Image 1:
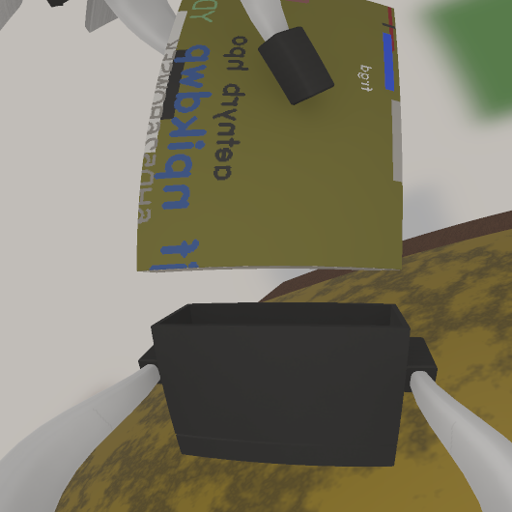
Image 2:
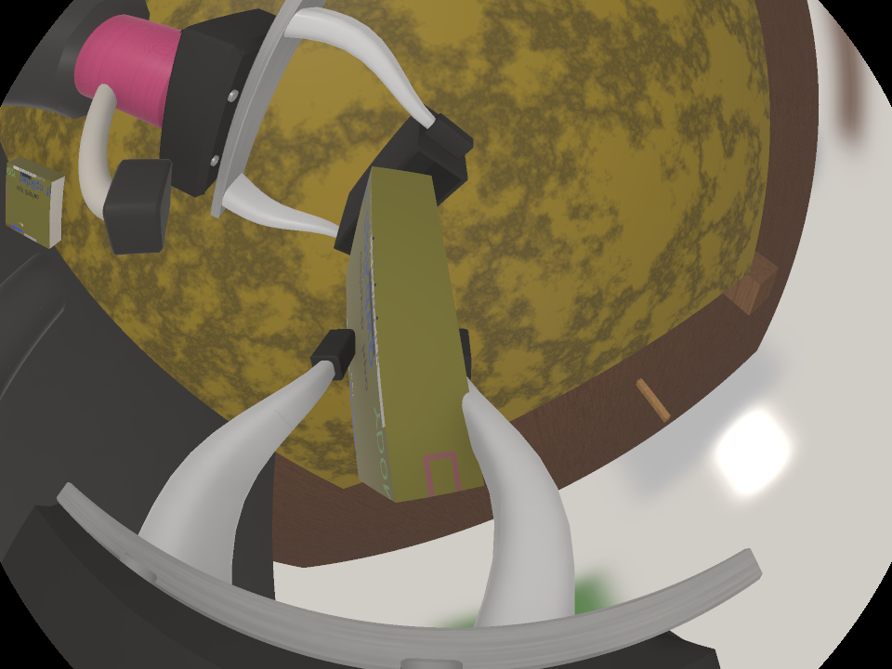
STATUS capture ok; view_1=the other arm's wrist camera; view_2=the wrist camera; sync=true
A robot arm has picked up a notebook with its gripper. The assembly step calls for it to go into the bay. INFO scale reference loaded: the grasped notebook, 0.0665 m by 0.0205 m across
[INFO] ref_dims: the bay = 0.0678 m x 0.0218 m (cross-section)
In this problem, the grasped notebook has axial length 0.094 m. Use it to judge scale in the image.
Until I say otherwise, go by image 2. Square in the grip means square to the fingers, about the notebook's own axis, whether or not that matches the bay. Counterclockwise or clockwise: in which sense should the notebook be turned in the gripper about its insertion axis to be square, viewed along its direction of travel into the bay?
Counterclockwise

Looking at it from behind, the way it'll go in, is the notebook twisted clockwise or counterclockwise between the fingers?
clockwise

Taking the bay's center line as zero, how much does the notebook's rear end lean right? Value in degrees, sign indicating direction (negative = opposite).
8

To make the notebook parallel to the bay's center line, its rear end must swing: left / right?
left

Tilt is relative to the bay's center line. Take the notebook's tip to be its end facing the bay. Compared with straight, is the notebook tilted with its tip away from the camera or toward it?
It's tilted with its tip toward the camera.

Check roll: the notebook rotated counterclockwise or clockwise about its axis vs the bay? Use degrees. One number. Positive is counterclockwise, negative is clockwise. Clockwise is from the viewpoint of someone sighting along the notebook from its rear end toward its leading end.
19

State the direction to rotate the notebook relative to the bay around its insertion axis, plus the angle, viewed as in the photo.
clockwise, 19°

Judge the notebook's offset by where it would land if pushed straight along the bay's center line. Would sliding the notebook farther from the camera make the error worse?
No

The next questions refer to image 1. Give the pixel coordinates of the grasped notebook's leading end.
x=270, y=267

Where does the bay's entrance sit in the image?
x=278, y=312

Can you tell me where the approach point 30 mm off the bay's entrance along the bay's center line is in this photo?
x=275, y=207

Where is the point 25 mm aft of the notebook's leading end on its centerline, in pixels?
x=273, y=177

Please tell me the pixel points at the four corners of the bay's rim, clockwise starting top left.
x=158, y=324, x=189, y=304, x=391, y=305, x=402, y=325

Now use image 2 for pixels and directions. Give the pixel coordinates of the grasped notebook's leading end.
x=380, y=232

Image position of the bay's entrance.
x=391, y=216

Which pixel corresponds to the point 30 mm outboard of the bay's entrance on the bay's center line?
x=385, y=268

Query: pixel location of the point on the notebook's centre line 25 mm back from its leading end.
x=383, y=284

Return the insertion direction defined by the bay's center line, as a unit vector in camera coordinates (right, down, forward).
[-0.02, -0.89, 0.45]

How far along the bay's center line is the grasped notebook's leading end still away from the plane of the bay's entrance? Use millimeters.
13.7 mm

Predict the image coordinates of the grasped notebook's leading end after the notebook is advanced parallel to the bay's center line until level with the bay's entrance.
x=383, y=210

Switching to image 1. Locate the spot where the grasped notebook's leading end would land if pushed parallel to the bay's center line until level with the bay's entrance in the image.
x=273, y=316
